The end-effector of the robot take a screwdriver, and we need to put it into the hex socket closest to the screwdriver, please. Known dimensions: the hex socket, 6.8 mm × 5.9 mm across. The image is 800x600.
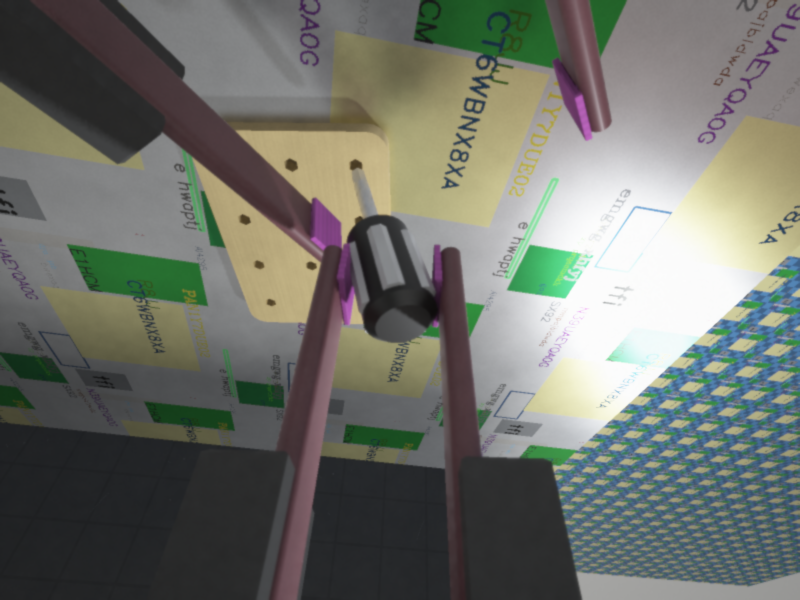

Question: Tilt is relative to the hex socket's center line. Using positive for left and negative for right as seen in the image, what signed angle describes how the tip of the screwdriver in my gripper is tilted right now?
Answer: 14°
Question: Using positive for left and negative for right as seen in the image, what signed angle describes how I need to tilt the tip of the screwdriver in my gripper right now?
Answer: -14°
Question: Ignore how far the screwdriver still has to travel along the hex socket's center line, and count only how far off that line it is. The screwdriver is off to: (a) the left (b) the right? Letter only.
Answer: b
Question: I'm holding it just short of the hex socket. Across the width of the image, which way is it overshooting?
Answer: To the right.
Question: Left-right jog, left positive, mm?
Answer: 1.4 mm
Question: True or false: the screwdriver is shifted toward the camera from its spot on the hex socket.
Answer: True
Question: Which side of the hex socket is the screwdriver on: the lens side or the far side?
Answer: the lens side
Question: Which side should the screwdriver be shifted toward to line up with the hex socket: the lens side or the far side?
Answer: the far side
